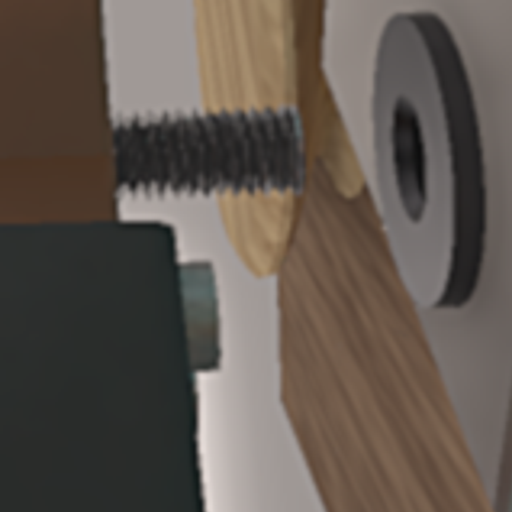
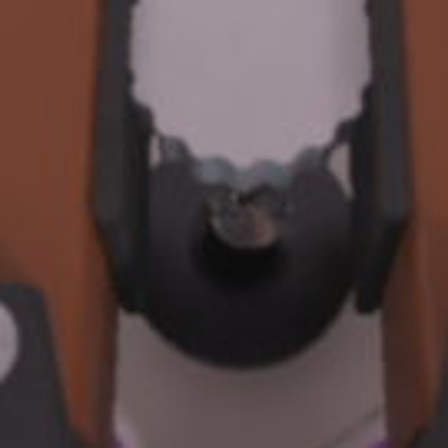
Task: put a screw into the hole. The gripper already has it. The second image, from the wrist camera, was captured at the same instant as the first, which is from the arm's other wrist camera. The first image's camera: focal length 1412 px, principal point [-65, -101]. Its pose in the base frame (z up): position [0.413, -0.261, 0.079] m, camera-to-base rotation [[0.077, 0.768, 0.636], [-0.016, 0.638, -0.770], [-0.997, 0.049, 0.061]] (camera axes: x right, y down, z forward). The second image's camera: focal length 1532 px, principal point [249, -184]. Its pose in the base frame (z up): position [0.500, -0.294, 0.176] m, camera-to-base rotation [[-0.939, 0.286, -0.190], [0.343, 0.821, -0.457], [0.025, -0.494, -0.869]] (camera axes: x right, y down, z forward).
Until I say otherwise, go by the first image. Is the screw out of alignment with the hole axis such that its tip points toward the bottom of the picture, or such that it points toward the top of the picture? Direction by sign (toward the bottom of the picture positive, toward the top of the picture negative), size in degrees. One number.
0

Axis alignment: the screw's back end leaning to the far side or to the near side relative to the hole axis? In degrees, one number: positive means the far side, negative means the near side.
2

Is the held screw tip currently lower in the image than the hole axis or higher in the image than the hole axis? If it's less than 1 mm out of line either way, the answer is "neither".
neither
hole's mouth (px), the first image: [408, 157]
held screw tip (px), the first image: [298, 149]
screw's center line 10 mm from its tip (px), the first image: [144, 155]
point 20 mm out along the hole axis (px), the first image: [101, 169]
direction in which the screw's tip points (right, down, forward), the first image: [0.99, -0.05, -0.09]
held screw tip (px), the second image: [250, 209]
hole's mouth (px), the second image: [241, 242]
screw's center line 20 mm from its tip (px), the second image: [250, 121]
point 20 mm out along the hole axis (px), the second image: [247, 167]
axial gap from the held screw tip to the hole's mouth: 7.1 mm
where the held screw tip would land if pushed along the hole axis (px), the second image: [248, 234]
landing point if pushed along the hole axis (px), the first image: [408, 145]

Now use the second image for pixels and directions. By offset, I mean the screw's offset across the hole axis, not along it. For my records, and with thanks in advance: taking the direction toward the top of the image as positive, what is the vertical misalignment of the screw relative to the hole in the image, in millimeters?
+0.6 mm

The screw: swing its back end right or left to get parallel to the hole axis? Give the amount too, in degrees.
1° right
